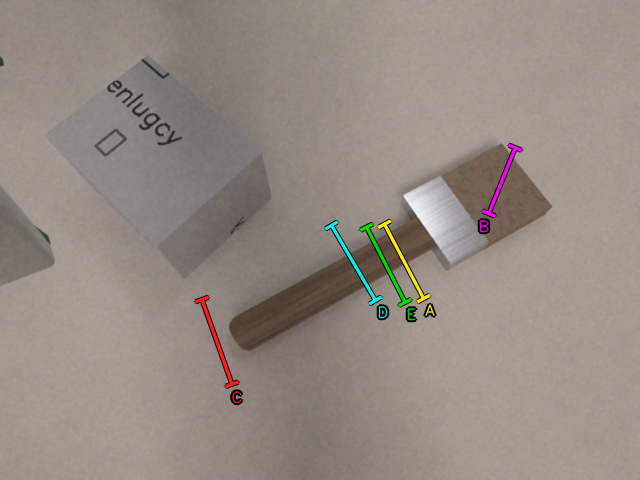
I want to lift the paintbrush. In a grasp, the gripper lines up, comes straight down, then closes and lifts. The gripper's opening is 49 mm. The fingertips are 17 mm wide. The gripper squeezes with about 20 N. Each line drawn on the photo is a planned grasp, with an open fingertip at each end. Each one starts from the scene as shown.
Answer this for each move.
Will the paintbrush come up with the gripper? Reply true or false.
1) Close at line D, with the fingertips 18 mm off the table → false
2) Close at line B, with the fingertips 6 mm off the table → false
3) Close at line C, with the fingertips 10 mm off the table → false
